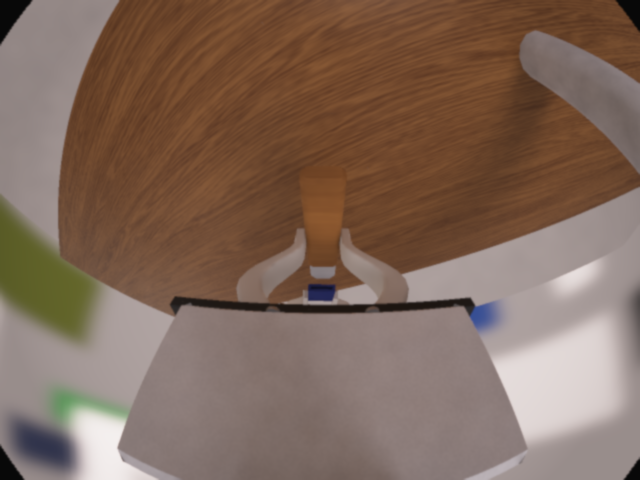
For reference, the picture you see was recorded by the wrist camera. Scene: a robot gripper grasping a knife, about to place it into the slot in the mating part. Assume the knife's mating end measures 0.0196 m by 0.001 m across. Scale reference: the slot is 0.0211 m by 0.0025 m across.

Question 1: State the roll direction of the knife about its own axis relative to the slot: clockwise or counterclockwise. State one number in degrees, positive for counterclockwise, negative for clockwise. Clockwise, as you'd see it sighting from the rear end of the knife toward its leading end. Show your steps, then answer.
Across its leading end, its midline runs from (316, 278) to (329, 278)
Matched to the slot, that would run from (316, 278) to (329, 278)
So it's rolled about 0°
Final answer: 0

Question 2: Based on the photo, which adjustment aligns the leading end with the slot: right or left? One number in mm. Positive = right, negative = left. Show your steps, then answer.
Leading end at (322, 278), slot at (321, 287)
Gap along the axis ≈ 22.4 mm
Pushed straight in, it lands at (321, 287)
Its miss has a component of 0.7 px left
Scale that way ≈ 1.06 px/mm
Offset = 0.7 / 1.06 = 0.7 mm
Final answer: +0.7

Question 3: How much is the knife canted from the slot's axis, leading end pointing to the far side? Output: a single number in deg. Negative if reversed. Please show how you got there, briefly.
Leading end at (322, 278)
50 mm back along its center line: (322, 250)
If it were straight, that would be at (327, 247)
The difference has a component of 3.1 px to the near side
At about 1.26 px/mm, that's 3.1 / 1.26 = 2.5 mm
Its rear end leans asin(2.5 / 50) = 3° that way, so its leading end points to the far side
Final answer: +3

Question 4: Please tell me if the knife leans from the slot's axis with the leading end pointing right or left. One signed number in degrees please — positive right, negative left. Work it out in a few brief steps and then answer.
Leading end at (322, 278)
50 mm back along its center line: (322, 250)
If it were straight, that would be at (327, 247)
The difference has a component of 4.2 px left
At about 1.48 px/mm, that's 4.2 / 1.48 = 2.8 mm
Its rear end leans asin(2.8 / 50) = 3° that way, so its leading end points right
Final answer: +3

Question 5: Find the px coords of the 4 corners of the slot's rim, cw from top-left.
(310, 286), (333, 286), (333, 289), (310, 288)

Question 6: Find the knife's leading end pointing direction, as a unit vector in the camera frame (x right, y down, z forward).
[-0.01, 0.50, 0.87]

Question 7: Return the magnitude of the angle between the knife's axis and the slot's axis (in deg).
4°
